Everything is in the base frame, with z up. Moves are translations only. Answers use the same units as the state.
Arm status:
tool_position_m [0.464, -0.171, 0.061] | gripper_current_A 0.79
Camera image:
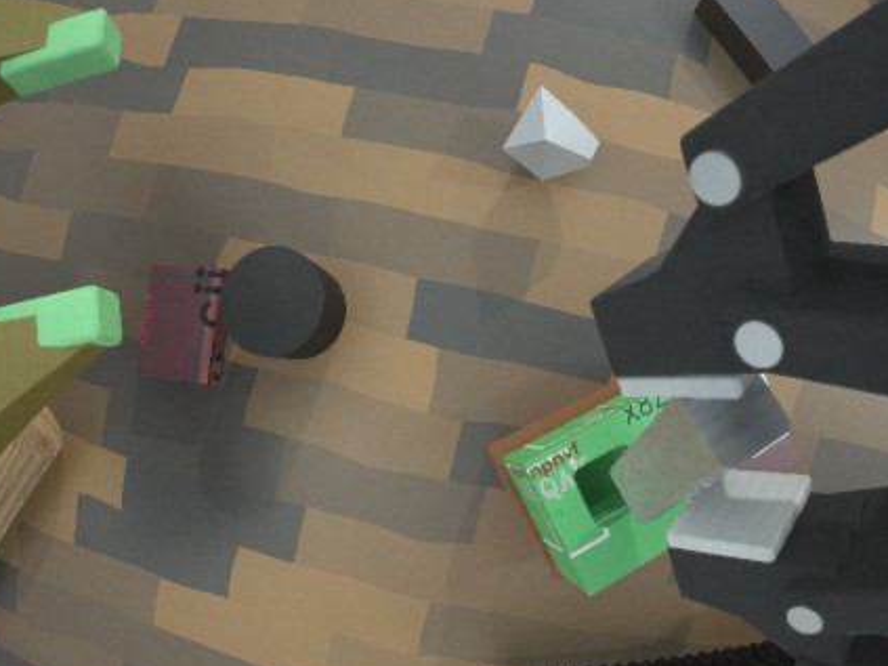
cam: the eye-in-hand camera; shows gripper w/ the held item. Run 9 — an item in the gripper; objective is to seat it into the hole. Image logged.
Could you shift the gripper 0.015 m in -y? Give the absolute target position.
[0.464, -0.186, 0.061]
